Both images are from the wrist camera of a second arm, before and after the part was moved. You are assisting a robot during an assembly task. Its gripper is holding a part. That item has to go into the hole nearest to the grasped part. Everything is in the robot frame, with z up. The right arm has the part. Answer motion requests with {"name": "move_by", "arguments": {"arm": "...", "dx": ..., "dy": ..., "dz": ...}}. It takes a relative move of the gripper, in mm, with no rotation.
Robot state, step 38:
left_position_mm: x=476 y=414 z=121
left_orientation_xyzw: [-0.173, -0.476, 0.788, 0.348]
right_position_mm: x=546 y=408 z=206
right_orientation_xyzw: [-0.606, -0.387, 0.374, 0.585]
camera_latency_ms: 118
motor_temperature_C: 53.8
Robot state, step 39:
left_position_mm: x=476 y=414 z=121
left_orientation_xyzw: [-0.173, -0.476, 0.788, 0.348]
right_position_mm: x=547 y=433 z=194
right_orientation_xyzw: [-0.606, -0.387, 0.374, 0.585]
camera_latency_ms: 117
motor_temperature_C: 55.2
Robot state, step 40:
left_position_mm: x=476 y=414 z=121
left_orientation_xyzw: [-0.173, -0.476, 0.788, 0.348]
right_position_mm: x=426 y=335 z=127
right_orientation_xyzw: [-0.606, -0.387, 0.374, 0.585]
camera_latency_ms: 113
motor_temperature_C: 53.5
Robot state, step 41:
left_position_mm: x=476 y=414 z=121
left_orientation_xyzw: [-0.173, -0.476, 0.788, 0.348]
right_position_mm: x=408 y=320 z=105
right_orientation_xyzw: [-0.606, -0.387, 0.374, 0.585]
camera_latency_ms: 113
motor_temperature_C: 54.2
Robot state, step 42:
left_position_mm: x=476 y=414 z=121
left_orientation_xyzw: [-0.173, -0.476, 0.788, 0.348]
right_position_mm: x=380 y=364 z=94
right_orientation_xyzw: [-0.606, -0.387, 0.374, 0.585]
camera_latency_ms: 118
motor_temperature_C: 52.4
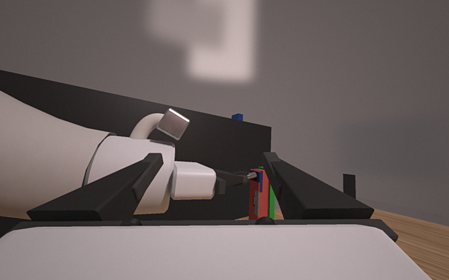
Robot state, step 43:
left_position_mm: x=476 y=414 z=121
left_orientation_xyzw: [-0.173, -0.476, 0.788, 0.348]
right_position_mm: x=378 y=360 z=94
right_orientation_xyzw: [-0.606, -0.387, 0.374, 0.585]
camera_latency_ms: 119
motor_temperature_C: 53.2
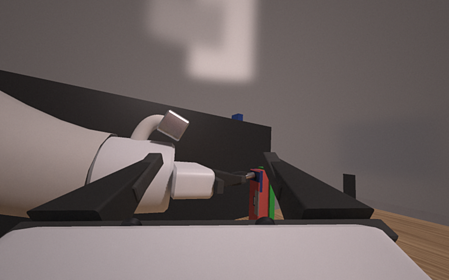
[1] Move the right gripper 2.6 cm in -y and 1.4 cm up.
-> {"name": "move_by", "arguments": {"arm": "right", "dx": 0, "dy": -26, "dz": 14}}
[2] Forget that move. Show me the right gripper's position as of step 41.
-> x=408 y=320 z=105
